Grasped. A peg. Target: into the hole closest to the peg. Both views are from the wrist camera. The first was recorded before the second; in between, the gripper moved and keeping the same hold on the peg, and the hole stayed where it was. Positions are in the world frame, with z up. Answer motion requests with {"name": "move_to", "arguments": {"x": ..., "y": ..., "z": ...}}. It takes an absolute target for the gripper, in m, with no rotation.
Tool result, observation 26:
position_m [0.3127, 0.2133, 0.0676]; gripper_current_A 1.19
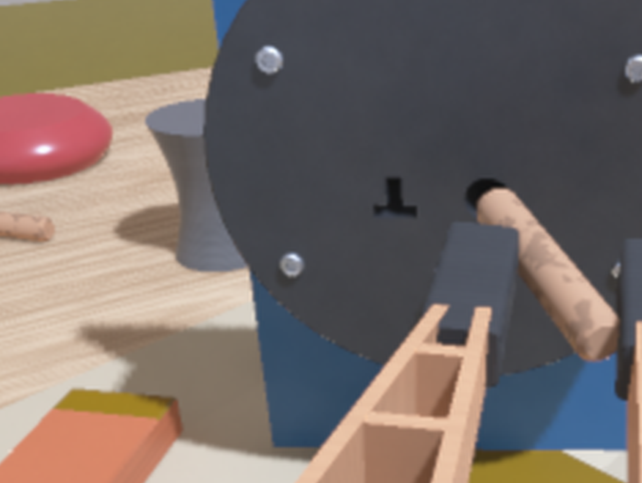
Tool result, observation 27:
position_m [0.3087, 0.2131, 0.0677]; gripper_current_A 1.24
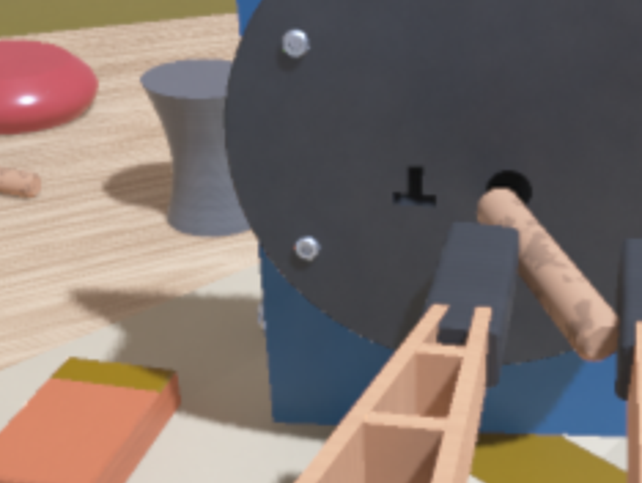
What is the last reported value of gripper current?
1.24 A
